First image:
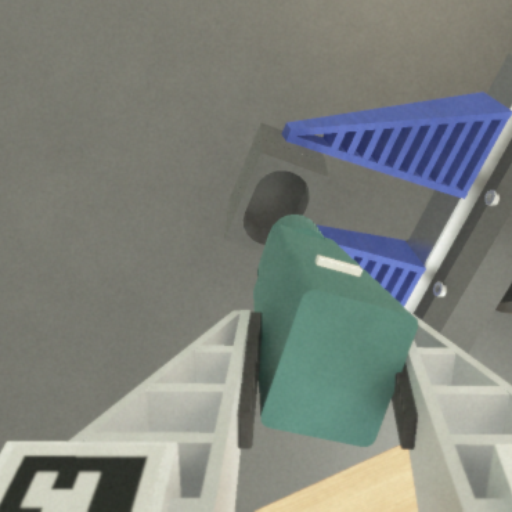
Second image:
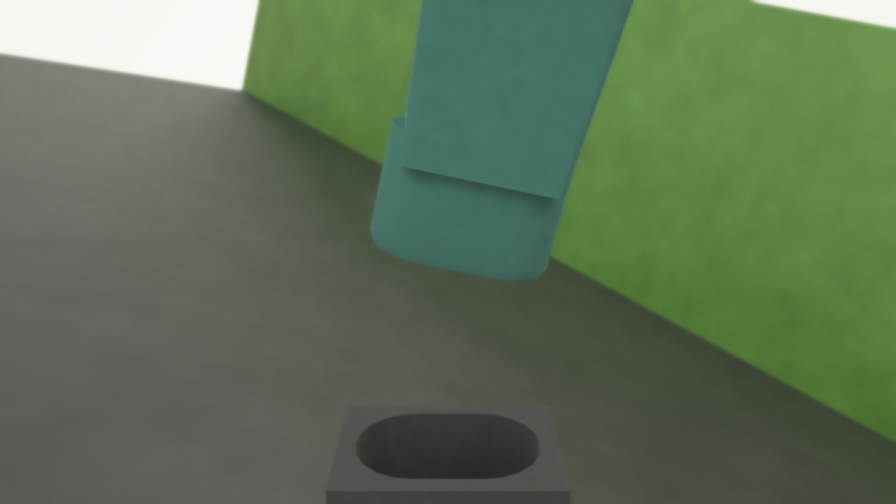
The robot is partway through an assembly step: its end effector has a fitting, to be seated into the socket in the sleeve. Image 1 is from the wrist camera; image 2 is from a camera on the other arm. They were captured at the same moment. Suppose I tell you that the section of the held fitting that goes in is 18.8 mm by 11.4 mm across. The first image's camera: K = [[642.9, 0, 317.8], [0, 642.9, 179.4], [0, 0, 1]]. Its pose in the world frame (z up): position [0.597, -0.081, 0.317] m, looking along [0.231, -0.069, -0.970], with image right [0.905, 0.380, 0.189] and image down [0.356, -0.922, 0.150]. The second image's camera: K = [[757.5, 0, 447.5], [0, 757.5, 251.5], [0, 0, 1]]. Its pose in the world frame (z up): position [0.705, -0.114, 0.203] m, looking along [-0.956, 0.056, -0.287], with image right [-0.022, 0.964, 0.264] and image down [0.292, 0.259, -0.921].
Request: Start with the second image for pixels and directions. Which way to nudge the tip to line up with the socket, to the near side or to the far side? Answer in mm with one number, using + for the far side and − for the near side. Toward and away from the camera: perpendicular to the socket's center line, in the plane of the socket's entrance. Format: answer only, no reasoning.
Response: 2
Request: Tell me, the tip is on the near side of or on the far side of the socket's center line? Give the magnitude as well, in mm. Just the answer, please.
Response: near side, 2 mm
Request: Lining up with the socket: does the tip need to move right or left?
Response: left
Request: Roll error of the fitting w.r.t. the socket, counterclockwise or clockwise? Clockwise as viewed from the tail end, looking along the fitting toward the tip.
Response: counterclockwise
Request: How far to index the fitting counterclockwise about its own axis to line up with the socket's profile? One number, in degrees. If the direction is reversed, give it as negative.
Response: -3
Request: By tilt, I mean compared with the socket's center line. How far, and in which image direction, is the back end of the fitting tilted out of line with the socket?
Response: 13° to the right
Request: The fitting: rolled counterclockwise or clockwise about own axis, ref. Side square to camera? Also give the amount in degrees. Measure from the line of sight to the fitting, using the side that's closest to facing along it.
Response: counterclockwise, 8 deg
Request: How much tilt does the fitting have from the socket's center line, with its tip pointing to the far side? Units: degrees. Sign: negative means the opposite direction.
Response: 1
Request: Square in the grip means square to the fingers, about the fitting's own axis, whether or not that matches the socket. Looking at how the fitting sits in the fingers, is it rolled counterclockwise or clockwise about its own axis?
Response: clockwise
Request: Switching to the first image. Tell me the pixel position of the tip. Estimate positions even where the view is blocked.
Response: (288, 254)
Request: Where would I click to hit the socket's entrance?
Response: (276, 209)
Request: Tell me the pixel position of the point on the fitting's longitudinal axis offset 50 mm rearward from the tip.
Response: (335, 360)
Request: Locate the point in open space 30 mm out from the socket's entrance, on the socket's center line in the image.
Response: (280, 270)
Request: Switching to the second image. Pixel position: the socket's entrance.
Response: (447, 443)
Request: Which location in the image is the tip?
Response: (457, 254)
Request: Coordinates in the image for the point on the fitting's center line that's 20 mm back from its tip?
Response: (503, 62)
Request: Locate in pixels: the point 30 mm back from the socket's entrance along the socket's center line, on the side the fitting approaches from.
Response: (447, 191)
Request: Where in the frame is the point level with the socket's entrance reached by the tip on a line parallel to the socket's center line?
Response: (456, 452)
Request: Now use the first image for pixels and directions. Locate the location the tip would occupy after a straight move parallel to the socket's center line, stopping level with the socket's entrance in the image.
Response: (284, 207)
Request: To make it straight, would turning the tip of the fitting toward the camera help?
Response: Yes
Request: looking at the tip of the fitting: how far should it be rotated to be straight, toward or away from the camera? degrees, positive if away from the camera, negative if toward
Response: -11°
